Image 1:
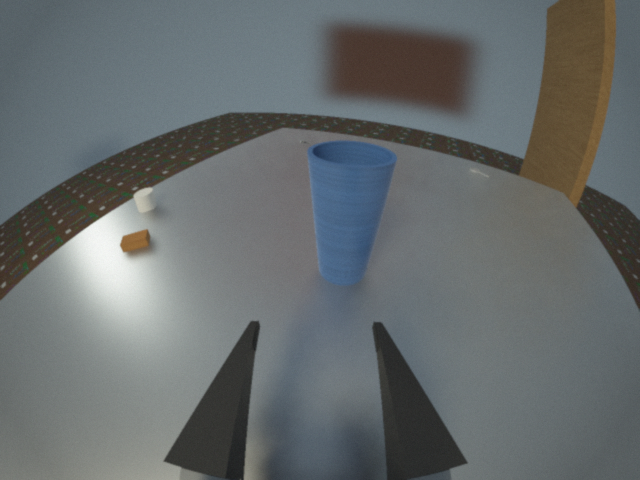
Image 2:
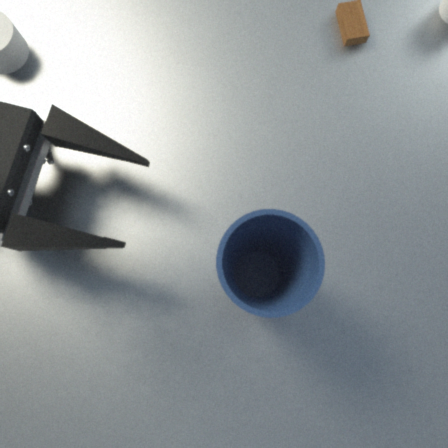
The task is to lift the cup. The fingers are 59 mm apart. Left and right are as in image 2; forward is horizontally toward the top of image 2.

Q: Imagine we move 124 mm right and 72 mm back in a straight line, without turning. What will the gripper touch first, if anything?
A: The cup
